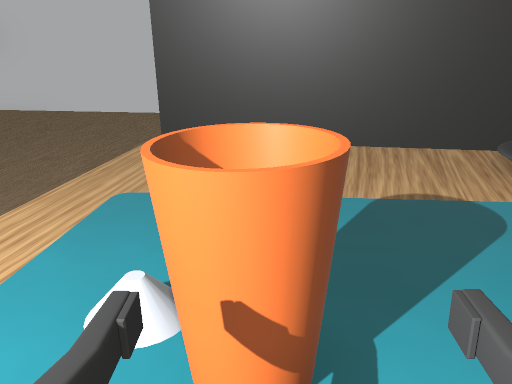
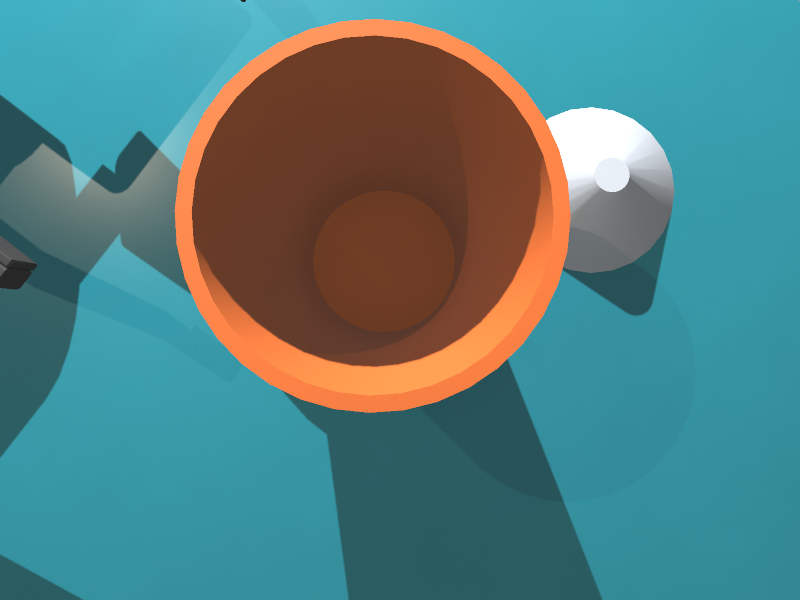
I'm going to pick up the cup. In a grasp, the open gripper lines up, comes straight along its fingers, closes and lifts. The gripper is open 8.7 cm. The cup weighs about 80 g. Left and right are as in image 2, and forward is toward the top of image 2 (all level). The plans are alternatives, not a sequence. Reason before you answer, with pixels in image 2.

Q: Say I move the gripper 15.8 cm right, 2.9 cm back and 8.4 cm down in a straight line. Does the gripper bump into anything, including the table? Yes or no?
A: Path of the gripper's tip: (133, 126) to (644, 269)
Height above the table: 7.6 cm to -0.7 cm
After 7.0 cm, a finger hits the cup at (284, 310).
Answer: Yes

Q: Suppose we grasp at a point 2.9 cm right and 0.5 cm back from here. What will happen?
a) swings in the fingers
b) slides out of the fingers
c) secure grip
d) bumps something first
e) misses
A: Open fingertips: (141, 281) and (352, 11)
Their height above the table: 7.6 cm
Way in: clear.
Between the pads: nothing. They close 0.2 cm short of it.
Answer: e
